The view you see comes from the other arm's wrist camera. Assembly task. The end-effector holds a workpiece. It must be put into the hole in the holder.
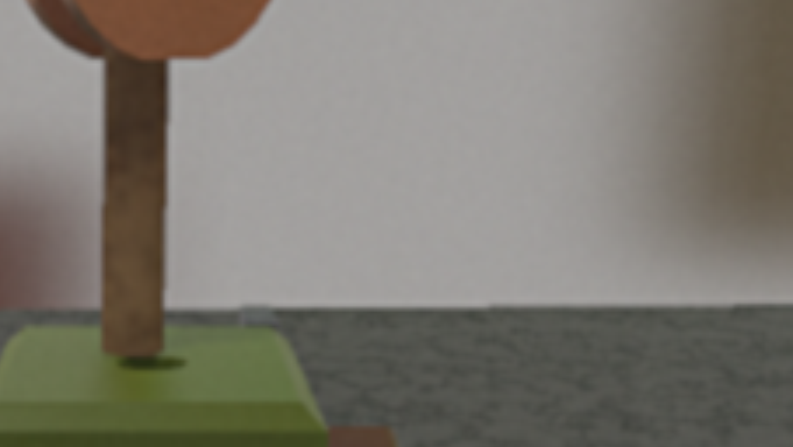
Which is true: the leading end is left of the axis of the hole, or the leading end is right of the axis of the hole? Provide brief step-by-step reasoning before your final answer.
Leading end at (132, 349), hole at (151, 362)
Gap along the axis ≈ 0.3 mm
Pushed straight in, it lands at (132, 352)
Its miss has a component of 19.7 px left
Scale that way ≈ 10.32 px/mm
Offset = 19.7 / 10.32 = 1.9 mm
Final answer: left

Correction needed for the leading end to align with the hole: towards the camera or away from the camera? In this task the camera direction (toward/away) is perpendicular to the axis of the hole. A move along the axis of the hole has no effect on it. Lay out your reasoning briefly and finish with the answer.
Leading end at (132, 349), hole at (151, 362)
Gap along the axis ≈ 0.3 mm
Pushed straight in, it lands at (132, 352)
Its miss has a component of 10.8 px away from the camera
Scale that way ≈ 2.12 px/mm
Offset = 10.8 / 2.12 = 5.1 mm
Final answer: towards

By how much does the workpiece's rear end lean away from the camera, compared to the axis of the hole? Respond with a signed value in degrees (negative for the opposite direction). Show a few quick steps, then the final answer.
If it were straight, the workpiece would be seen about 78° from end-on
It's seen about 76° from end-on
Its rear end leans 78 - 76 = 2° towards the camera, so its leading end points away from the camera
Final answer: -2

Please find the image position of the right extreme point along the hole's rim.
(185, 362)

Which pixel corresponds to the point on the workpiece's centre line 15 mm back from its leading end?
(134, 197)

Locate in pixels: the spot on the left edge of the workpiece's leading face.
(100, 348)

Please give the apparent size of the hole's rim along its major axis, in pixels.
67

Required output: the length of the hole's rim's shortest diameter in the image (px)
14

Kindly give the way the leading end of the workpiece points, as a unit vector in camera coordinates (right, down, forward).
[-0.02, 0.97, 0.24]

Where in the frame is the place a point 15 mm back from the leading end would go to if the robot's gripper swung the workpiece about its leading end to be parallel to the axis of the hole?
(131, 197)

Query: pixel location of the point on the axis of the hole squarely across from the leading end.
(151, 359)
